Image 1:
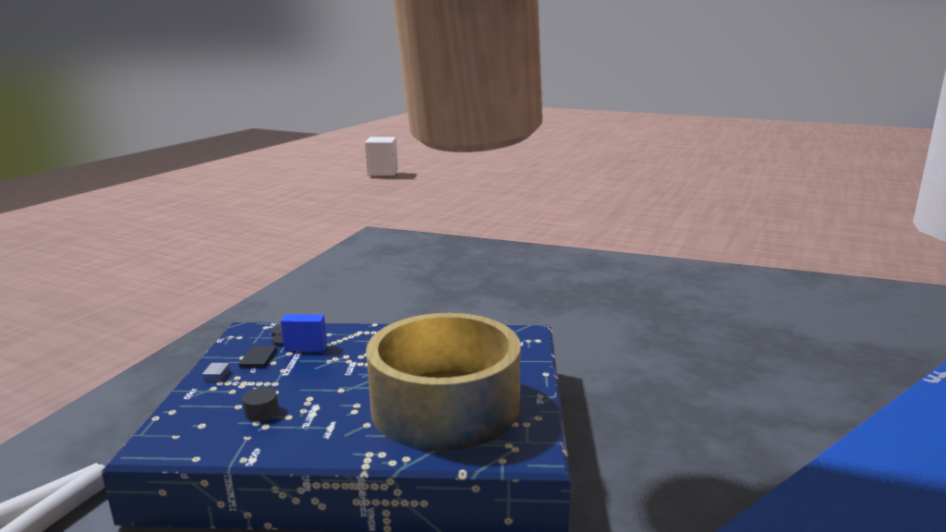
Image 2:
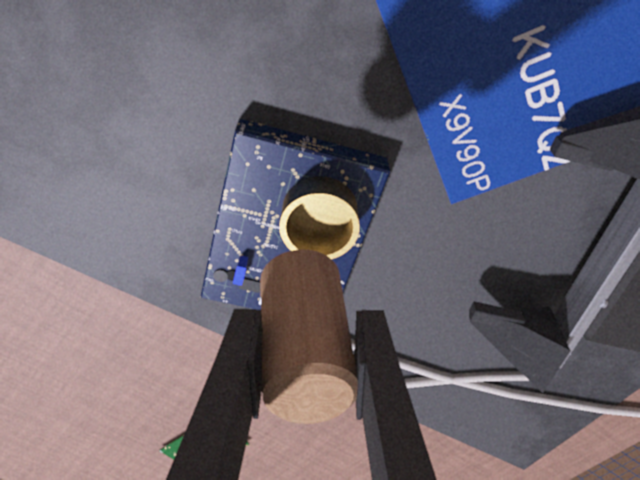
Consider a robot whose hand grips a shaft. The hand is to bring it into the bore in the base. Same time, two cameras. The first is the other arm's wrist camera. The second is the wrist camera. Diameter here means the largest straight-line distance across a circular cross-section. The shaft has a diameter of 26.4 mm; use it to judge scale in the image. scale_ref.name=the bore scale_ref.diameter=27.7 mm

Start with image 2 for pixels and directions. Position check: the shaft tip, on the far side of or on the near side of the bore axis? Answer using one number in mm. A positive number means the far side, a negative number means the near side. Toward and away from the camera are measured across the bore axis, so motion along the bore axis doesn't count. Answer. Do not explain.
-8.8

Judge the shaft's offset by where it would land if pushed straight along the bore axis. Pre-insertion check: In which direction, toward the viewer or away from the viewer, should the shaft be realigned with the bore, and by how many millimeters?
Away from the viewer, 8.8 mm

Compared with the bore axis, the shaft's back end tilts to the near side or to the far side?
Far side

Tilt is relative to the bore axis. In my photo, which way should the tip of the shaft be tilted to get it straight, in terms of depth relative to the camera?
Away from the camera

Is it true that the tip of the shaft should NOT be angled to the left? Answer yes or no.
yes

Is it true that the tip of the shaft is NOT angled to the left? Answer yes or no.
no
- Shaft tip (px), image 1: (476,134)
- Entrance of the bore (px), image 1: (443,344)
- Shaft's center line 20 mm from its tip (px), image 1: (468,29)
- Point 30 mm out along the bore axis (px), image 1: (439,207)
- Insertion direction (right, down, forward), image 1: [0.01, 0.94, 0.35]
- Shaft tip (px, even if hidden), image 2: (299,275)
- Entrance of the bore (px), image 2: (319,228)
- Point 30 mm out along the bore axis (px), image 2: (318,273)
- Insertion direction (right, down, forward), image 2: [0.00, -0.55, 0.83]
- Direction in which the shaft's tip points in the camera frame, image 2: [-0.10, -0.63, 0.77]
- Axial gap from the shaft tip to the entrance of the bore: 42.9 mm
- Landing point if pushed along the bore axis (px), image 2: (304,209)
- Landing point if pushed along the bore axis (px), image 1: (479,328)

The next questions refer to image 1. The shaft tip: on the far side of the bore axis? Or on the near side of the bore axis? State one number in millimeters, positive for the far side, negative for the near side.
7.7

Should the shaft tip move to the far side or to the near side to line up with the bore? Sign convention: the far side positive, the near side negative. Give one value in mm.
-7.7
